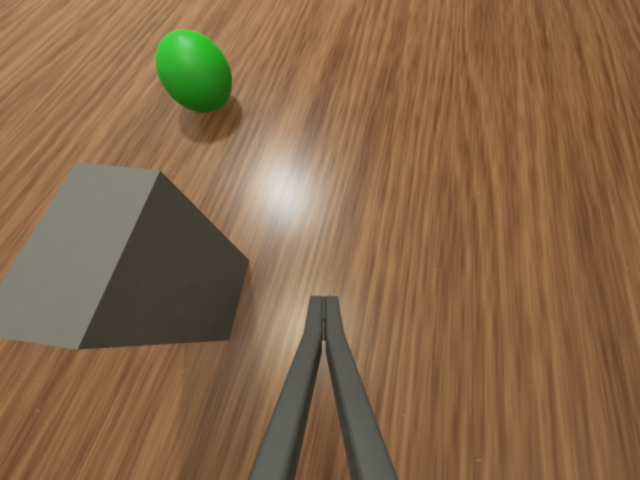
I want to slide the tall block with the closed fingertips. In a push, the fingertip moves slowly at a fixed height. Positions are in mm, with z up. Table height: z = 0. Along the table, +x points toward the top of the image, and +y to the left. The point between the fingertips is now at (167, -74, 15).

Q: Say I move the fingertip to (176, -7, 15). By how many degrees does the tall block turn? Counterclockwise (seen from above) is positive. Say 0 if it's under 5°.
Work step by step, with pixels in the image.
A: The push goes from (323, 306) to (220, 292).
In the image, it goes mostly left.
The center of mass is at (176, 279). Projected to the push's height, it's at (209, 291).
The push's line passes through the center of mass.
Pushing left, through the center of mass, slides it with almost no turn.
Answer: 0

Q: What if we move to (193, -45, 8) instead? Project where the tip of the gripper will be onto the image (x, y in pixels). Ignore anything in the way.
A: (281, 270)

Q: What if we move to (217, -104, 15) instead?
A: (364, 234)
